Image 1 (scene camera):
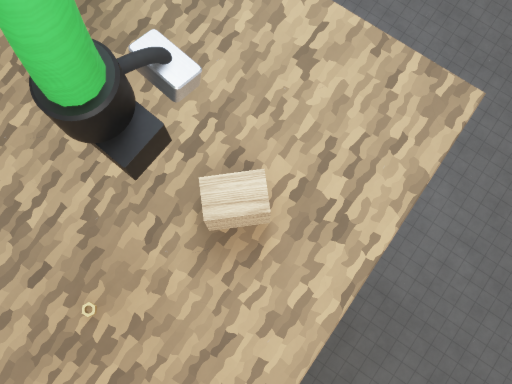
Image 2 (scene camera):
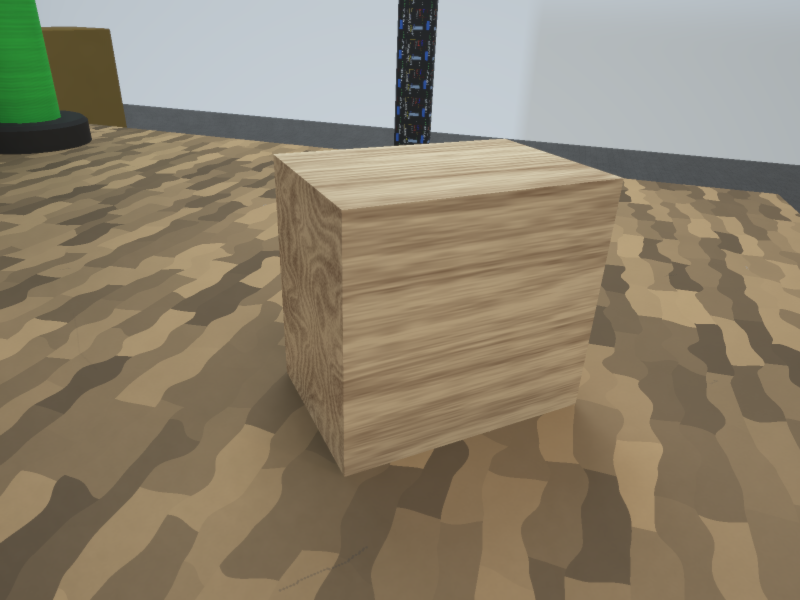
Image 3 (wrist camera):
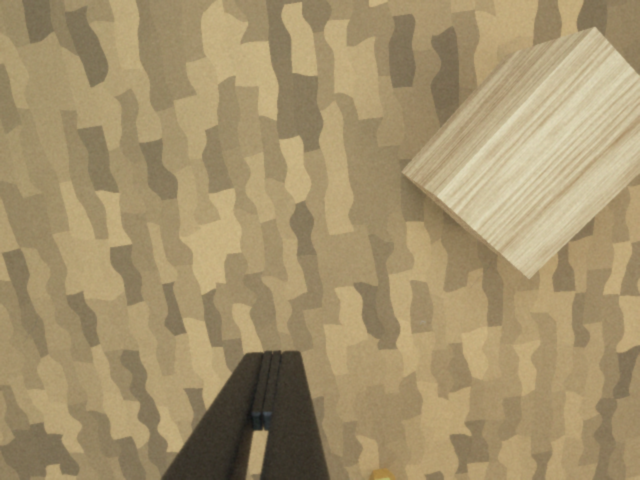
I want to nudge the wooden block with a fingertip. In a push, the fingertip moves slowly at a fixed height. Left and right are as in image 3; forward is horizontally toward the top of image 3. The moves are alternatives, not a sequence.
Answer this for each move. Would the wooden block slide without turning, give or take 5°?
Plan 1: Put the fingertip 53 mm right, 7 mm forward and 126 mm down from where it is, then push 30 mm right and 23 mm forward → Yes.
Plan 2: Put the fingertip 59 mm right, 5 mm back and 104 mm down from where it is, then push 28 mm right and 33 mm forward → Yes.
